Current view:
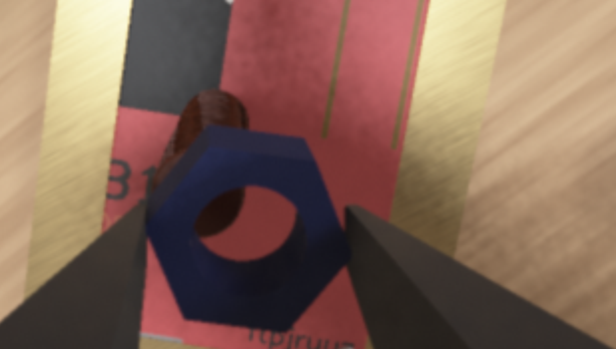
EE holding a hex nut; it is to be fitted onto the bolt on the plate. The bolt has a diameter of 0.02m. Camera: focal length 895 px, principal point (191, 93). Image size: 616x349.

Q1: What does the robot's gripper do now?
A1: Swing the hex nut's rear end 4° to the left, pivoting on its leading end. Shift the hex nut 9.4 mm to the left and 1.4 mm further from the camera. Then slide it straight on.
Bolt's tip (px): (197, 194)
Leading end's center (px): (243, 210)
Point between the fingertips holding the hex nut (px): (245, 230)
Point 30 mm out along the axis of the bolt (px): (186, 241)
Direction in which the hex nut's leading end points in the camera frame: [0.00, -0.20, 0.98]
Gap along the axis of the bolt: 11.0 mm
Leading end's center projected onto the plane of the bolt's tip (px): (244, 194)
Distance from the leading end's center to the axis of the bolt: 9.5 mm
